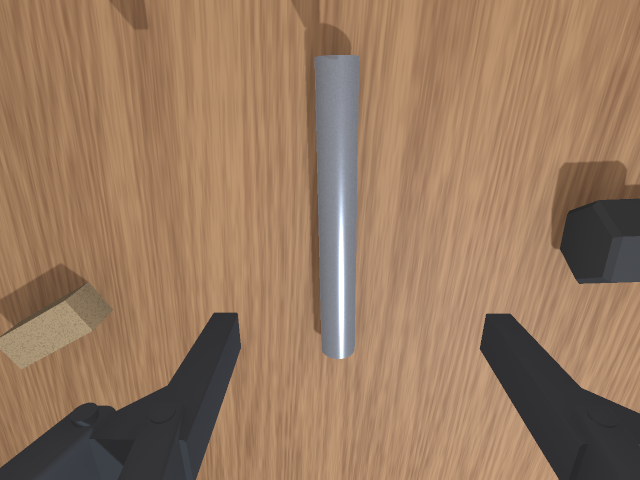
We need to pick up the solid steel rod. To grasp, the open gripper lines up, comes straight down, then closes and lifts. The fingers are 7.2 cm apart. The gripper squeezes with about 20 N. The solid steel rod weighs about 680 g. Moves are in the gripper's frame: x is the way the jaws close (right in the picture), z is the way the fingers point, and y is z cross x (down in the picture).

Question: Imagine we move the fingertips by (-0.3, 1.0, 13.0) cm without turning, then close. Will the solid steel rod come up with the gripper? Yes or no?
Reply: Yes

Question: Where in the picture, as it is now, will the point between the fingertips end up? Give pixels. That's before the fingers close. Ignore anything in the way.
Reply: (337, 222)

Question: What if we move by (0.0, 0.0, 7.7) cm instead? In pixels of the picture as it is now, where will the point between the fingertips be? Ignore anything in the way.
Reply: (347, 238)
